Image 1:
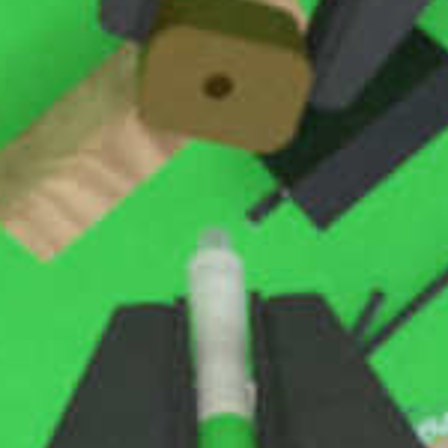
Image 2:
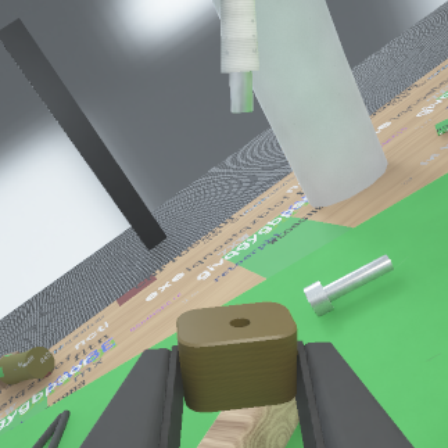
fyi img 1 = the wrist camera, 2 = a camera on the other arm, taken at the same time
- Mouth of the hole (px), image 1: [218, 87]
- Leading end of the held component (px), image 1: [213, 239]
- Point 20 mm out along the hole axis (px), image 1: [224, 158]
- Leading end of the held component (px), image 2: [242, 111]
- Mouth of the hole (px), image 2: [239, 322]
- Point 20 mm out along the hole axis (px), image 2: [234, 226]
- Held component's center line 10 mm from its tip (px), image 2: [239, 43]
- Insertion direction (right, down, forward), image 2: [0.06, 0.88, 0.46]
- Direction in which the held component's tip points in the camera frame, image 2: [0.06, 0.88, 0.46]
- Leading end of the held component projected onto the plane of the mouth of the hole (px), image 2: [251, 322]
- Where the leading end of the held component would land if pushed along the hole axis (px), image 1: [202, 81]

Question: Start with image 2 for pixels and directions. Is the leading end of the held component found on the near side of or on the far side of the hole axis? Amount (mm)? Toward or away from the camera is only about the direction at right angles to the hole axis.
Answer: 0.1 mm to the near side

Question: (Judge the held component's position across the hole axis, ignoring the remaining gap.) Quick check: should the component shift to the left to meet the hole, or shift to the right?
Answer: It should shift to the left.

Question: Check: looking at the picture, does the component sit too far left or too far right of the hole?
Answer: Too far right

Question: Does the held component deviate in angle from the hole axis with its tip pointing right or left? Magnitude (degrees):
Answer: 0°
